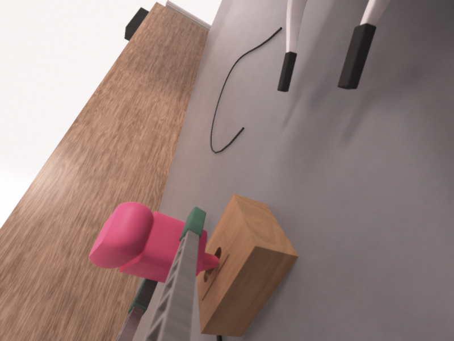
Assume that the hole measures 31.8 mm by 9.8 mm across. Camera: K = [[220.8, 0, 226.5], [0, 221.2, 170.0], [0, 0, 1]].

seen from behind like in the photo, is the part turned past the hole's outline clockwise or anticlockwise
clockwise

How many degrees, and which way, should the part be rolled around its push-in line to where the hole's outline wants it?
31.0° counterclockwise.

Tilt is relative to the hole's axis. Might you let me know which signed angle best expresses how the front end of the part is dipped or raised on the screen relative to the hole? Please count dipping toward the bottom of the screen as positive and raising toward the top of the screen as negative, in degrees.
+5.1°

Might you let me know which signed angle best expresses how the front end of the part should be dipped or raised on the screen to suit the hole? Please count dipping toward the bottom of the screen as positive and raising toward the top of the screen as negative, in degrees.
-5.1°

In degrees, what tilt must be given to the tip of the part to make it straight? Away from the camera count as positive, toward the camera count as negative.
-8.0°

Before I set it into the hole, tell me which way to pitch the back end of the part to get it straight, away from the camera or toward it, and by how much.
Away from the camera by 8.0°

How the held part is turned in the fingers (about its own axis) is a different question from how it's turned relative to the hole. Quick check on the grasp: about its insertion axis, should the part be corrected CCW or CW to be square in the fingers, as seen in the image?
CCW
